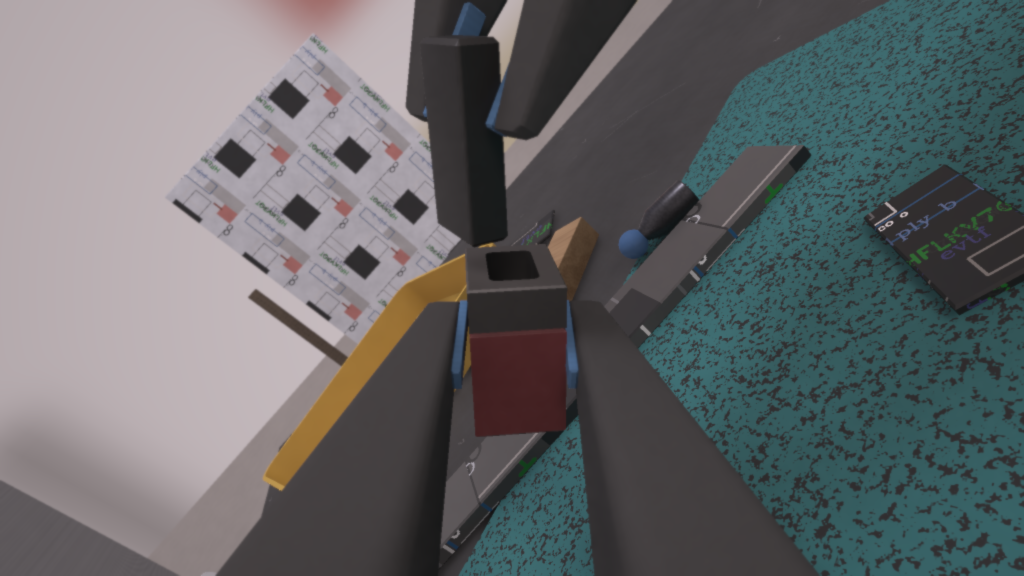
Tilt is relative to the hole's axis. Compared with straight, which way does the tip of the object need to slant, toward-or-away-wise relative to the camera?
Toward the camera
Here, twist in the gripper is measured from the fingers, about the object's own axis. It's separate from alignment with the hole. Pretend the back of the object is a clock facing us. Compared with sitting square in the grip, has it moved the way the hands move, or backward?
It has moved the way the hands move, 12°.
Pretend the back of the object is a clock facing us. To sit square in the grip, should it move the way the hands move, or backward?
It should move backward, 12°.
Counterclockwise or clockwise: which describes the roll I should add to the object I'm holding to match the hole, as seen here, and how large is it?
Clockwise, 25°.
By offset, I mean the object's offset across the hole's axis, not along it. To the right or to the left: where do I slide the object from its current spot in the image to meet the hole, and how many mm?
To the right, 7.8 mm
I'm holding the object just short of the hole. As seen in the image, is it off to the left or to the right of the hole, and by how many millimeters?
To the left, 7.8 mm
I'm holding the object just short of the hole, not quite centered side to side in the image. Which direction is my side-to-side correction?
Rightward.
